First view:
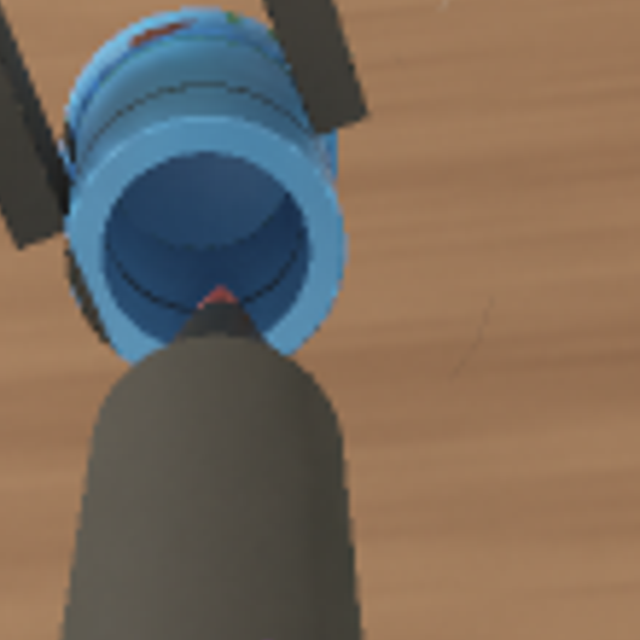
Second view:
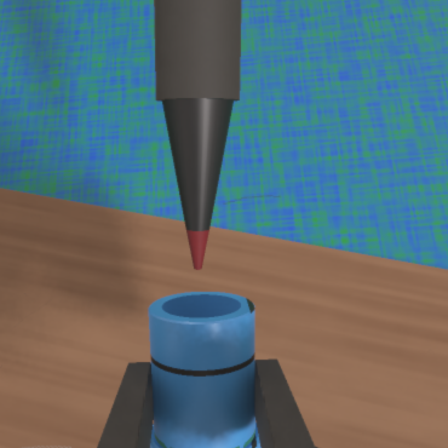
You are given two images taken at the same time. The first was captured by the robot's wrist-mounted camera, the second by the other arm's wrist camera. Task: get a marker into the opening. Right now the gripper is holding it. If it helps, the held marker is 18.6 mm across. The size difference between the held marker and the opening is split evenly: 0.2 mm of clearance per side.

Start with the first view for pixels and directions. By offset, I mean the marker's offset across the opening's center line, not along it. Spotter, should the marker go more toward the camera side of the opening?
Yes
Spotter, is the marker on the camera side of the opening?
No
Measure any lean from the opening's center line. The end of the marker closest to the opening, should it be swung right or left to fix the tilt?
It should be swung left.
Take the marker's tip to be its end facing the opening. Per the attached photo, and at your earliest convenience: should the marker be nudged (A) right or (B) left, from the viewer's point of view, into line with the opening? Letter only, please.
B
